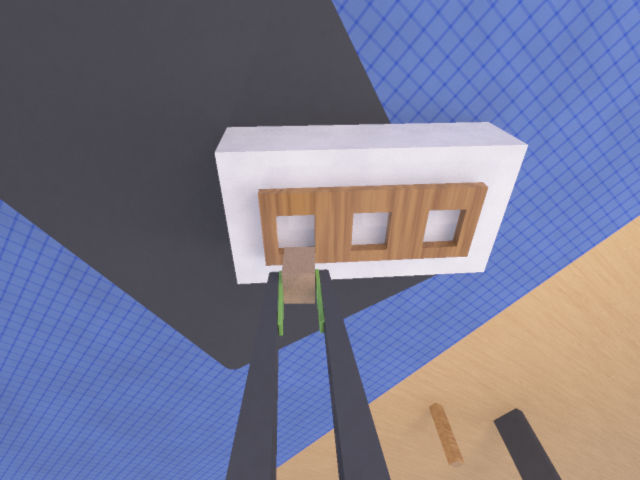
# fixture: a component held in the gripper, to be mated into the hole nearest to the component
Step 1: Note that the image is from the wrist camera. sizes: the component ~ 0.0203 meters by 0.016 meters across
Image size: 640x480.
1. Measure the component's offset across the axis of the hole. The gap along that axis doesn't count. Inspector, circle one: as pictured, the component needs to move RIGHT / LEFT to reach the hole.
Left

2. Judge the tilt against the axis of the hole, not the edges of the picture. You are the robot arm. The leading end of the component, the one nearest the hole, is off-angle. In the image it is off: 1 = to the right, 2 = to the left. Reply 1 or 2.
1

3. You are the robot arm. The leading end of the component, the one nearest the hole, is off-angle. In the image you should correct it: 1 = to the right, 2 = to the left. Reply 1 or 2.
2

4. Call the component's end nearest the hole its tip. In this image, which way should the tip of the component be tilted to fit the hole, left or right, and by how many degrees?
Left, 4 degrees
